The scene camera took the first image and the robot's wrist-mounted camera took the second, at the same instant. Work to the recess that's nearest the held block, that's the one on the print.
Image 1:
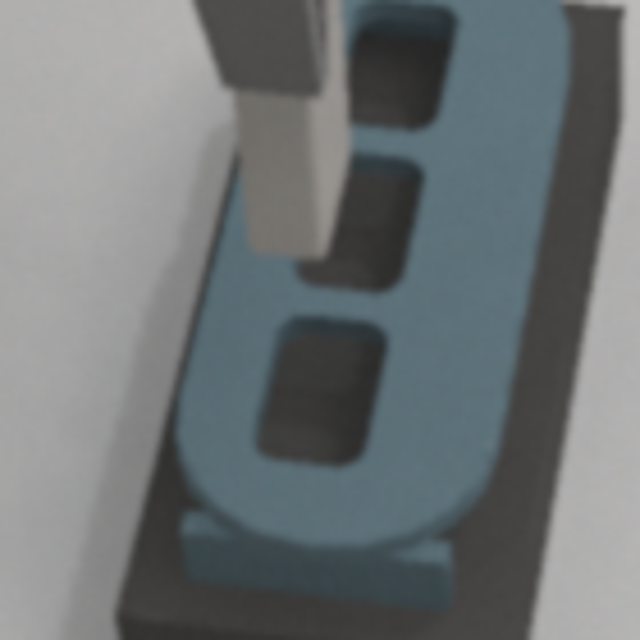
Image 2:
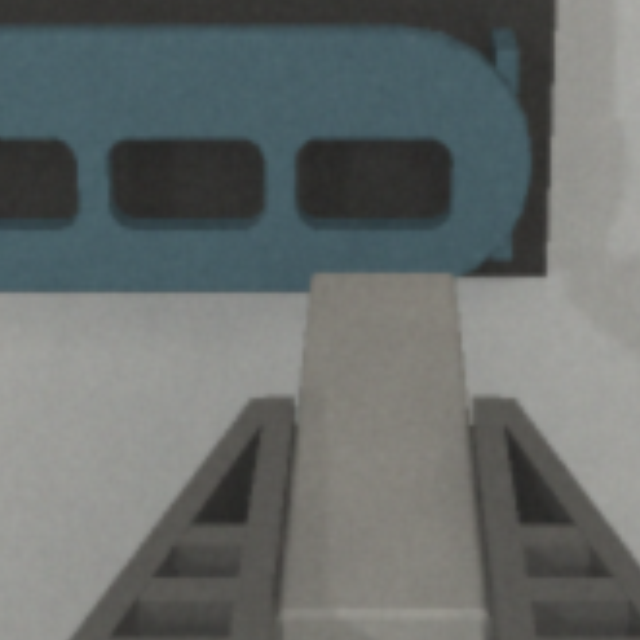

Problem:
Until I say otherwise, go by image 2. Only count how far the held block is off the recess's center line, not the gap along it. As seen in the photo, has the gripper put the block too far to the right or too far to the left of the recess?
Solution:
It has put it too far to the right.

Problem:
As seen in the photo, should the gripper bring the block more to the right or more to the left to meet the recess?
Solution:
It should bring it more to the left.

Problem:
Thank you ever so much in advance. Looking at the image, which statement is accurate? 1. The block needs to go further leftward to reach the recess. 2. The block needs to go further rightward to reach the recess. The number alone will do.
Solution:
1
